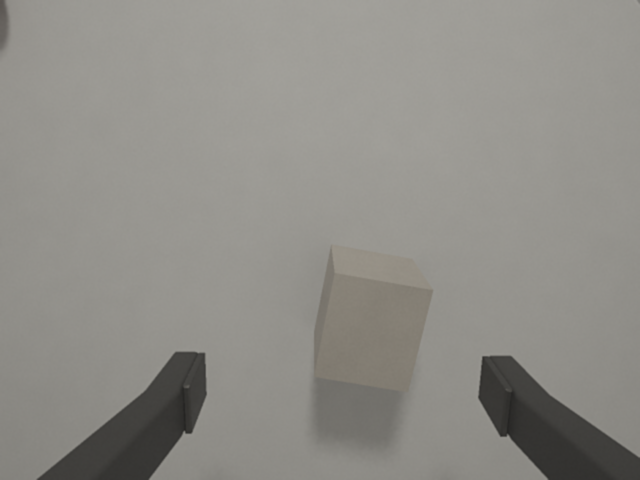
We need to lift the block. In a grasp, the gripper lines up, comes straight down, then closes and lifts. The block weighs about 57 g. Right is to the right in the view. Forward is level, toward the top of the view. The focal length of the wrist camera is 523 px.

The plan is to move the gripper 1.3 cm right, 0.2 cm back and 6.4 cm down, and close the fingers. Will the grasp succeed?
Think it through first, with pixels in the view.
Open fingertips: [266, 305] and [463, 307]
Their height above the table: 1.1 cm
Way in: clear.
The fingers overlap it by 3.1 cm from their tips.
Width at the pads: 3.8 cm
Once gripped, the pads press on it about 10° from head-on.
Weight: about 57 g
Center of mass: [366, 313], 0.1 cm horizontally from the middle of where it's gripped
The pads can hold that.
Answer: Yes
